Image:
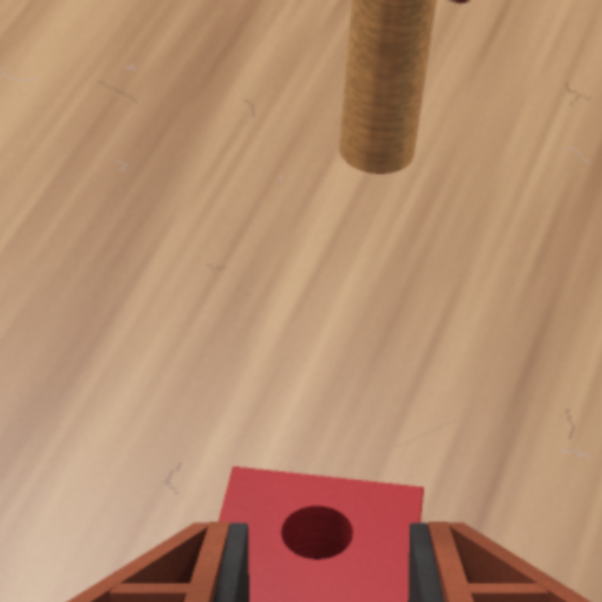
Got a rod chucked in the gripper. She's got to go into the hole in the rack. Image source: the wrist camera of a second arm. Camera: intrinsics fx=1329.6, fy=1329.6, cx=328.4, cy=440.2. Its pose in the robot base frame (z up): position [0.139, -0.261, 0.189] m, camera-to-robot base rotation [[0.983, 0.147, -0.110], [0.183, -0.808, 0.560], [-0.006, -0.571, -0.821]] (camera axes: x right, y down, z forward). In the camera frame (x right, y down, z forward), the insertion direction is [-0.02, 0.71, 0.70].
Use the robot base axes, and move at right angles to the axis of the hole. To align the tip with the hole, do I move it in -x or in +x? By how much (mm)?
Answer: -x, 5.9 mm
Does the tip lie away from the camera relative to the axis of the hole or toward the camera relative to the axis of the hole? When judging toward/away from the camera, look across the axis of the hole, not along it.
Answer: toward
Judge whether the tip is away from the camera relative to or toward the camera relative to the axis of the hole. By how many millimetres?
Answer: toward, 1.3 mm
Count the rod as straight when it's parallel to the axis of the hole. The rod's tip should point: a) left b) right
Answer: b
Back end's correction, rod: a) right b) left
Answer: b
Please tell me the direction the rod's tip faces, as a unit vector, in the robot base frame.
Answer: [-0.06, -0.09, -0.99]
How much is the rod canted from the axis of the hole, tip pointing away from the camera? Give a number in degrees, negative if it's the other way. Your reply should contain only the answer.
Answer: +6
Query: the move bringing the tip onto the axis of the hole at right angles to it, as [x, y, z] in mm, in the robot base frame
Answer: [-5.9, 0.4, -0.1]
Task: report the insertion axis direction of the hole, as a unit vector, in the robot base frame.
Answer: [0.01, -0.19, -0.98]
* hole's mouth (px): (317, 532)
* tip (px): (376, 149)
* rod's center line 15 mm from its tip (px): (390, 31)
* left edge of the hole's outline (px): (281, 530)
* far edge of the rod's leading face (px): (377, 125)
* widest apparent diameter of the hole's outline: 72 px
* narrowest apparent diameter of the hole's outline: 54 px
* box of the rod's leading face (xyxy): [338, 125, 414, 174]
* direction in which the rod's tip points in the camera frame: [-0.07, 0.63, 0.77]
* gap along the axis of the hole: 65.2 mm
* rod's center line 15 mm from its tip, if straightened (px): (383, 22)
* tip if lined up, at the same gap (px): (324, 141)
